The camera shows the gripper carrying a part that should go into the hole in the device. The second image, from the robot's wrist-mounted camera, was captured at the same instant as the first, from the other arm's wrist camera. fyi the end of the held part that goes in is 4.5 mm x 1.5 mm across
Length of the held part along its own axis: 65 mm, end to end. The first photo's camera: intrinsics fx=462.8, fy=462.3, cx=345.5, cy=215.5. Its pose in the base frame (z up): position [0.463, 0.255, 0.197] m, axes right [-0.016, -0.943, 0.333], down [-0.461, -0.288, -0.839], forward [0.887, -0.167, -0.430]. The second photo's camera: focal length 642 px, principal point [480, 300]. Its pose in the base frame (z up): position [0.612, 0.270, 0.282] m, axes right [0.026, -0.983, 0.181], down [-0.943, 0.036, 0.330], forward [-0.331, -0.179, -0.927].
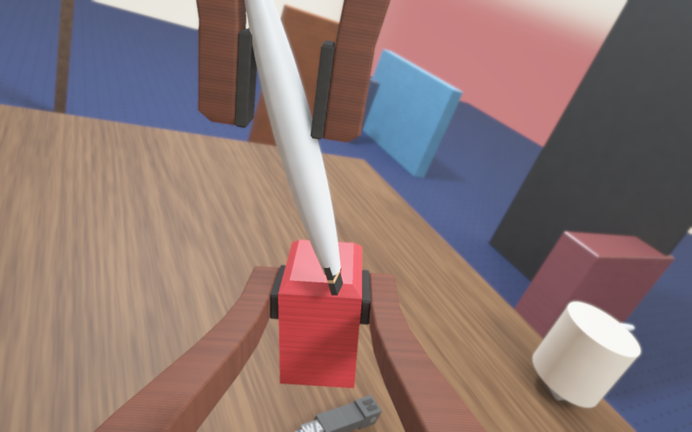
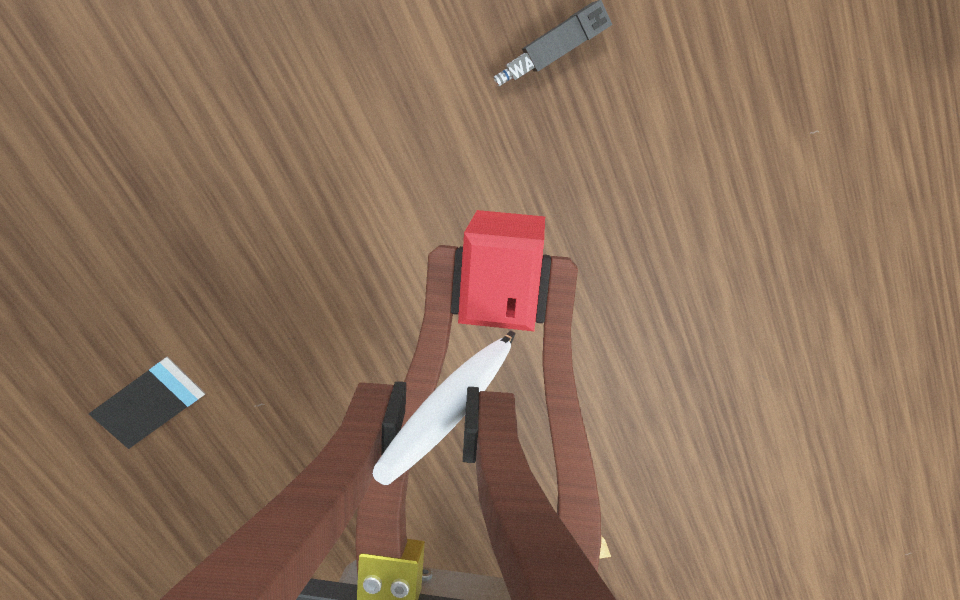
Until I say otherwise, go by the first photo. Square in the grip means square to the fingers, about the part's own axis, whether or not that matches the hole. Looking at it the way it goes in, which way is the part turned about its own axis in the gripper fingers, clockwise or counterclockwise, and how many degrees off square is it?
15° clockwise

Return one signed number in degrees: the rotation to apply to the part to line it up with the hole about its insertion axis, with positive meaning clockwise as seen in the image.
-15

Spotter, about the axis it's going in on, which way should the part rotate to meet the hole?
Counterclockwise

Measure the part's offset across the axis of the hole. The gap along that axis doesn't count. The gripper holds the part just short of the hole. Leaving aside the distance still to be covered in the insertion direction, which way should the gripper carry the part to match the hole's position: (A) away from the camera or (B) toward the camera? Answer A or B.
A

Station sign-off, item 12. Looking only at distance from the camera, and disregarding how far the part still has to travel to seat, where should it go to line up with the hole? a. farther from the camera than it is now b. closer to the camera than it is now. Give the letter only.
a

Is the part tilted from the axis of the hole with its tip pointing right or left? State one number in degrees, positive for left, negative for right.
-15

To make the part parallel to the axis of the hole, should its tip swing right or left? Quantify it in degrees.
15° left
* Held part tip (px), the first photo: [337, 289]
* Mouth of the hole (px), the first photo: [336, 273]
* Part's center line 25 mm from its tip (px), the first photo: [311, 192]
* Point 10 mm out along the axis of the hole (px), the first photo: [338, 238]
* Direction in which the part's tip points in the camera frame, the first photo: [0.21, 0.87, 0.44]
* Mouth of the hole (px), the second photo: [510, 308]
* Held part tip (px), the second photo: [510, 338]
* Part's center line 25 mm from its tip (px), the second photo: [473, 377]
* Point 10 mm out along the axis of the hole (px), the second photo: [508, 322]
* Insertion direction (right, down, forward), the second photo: [0.10, -0.32, 0.94]
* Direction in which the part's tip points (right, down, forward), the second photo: [0.36, -0.28, 0.89]
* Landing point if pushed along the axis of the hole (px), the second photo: [510, 337]
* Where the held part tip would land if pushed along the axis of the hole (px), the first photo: [337, 292]
